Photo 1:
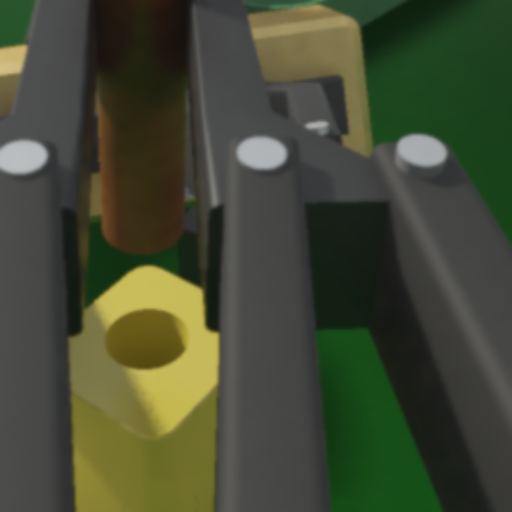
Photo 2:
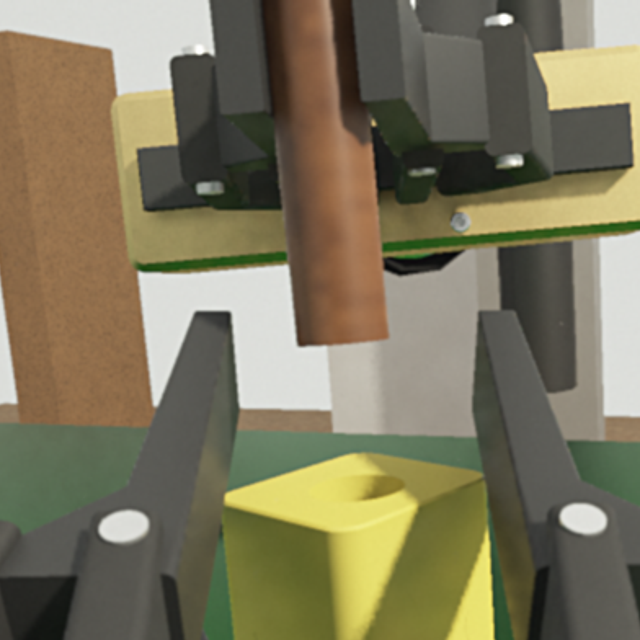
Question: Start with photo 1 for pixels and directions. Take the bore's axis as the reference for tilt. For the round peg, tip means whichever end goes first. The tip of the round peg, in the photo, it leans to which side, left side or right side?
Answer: left

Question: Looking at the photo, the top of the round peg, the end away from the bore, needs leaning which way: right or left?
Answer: left

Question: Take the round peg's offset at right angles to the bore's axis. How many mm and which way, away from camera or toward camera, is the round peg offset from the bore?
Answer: 2.3 mm away from the camera.

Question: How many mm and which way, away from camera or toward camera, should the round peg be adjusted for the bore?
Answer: 2.3 mm toward the camera.

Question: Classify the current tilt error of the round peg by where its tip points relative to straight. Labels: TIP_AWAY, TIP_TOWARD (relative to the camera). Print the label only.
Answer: TIP_AWAY
